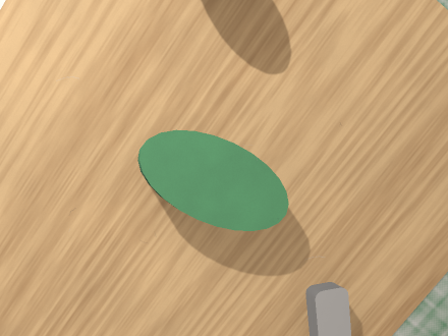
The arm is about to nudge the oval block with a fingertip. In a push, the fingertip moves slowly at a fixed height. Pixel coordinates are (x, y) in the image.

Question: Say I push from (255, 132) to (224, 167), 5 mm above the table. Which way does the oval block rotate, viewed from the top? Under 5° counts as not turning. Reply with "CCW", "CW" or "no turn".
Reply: no turn
